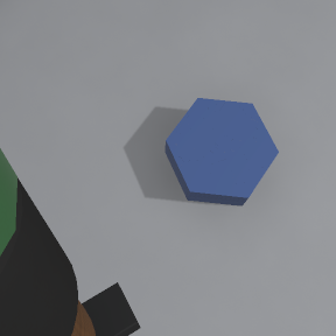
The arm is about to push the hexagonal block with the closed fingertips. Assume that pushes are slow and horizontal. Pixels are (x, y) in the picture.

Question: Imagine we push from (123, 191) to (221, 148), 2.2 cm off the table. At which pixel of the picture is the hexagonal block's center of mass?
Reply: (219, 151)

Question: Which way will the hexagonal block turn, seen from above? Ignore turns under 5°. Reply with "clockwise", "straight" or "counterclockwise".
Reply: straight
